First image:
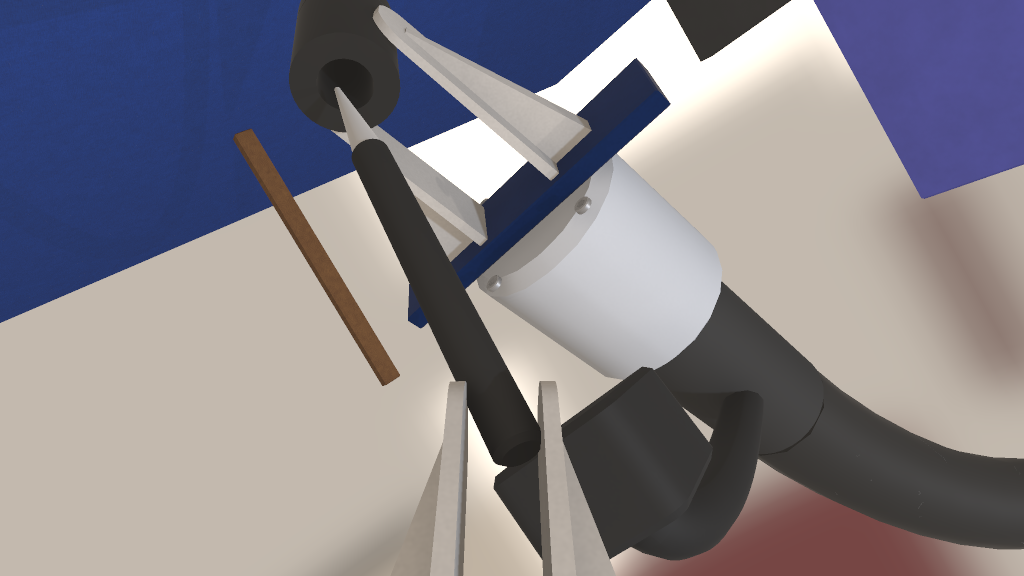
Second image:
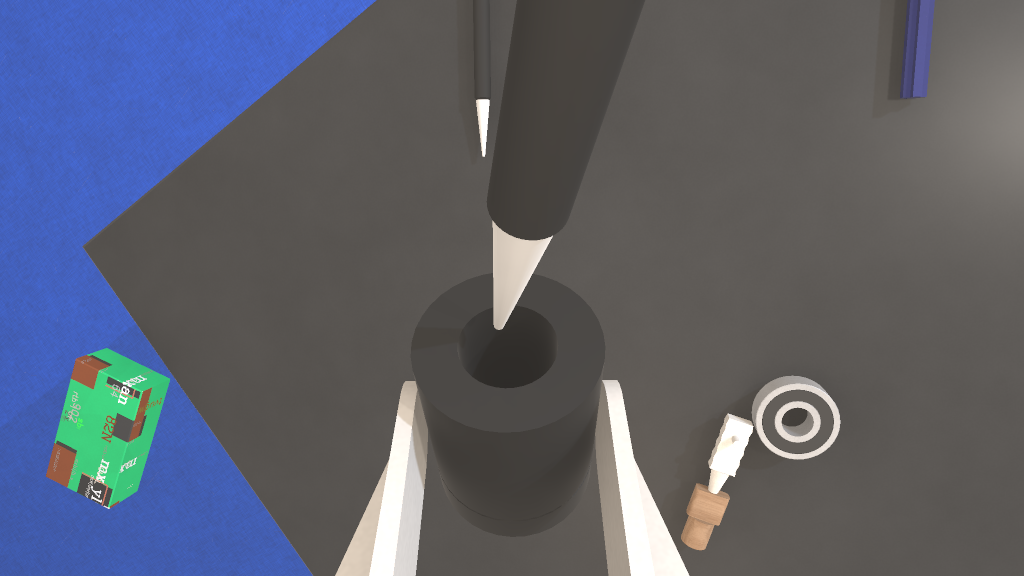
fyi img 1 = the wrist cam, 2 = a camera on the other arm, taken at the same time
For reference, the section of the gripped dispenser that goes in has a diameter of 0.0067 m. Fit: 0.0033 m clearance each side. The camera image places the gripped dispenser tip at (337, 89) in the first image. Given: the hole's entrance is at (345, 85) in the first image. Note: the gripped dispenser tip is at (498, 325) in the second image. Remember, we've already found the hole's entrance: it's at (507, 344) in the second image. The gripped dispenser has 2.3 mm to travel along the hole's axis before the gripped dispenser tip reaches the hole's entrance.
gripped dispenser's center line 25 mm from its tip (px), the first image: (366, 147)
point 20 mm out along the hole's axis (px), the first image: (344, 130)
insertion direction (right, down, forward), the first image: [-0.16, -0.69, 0.70]
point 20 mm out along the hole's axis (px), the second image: (501, 239)
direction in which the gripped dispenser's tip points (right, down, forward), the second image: [-0.12, 0.46, 0.88]
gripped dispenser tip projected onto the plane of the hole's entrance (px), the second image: (499, 335)
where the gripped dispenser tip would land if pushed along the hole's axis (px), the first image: (337, 84)
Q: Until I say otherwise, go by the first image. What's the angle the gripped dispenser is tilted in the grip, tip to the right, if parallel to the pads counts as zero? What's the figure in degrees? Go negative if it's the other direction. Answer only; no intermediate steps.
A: -23
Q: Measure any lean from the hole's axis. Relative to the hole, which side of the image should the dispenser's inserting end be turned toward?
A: Right
